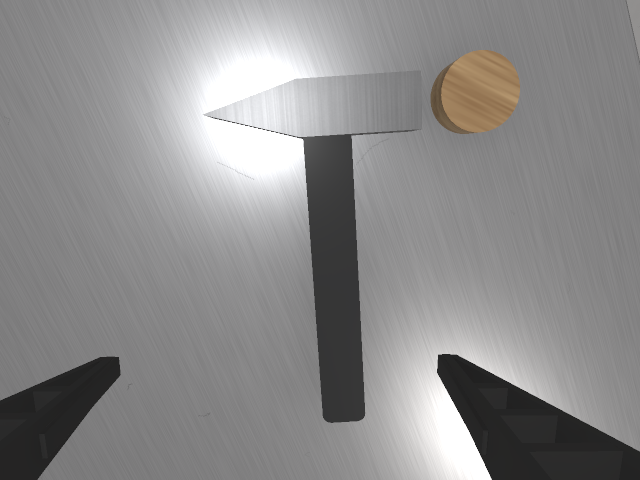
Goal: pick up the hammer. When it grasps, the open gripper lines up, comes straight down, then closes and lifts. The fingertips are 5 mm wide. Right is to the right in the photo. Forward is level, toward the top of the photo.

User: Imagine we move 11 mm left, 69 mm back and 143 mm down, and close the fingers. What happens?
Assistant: A finger hits the hammer on the way in.

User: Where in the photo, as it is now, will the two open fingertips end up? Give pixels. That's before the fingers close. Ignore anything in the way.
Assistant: (215, 357) and (349, 356)

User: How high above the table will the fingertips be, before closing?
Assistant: 6 mm

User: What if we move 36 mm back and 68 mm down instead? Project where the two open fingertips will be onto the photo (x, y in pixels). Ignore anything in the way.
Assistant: (198, 366) and (389, 365)

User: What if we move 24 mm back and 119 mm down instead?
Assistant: (222, 300) and (374, 299)
